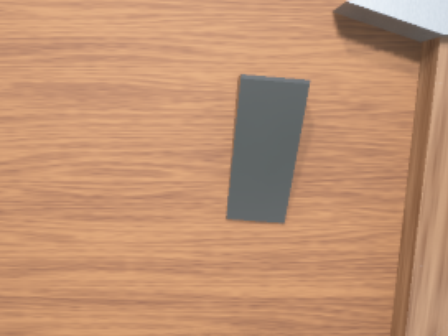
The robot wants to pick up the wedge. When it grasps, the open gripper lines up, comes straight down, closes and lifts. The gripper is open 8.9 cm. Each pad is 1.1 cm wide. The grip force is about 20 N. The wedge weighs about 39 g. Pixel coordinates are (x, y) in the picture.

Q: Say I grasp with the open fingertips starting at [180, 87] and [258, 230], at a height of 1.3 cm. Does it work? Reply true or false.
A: false
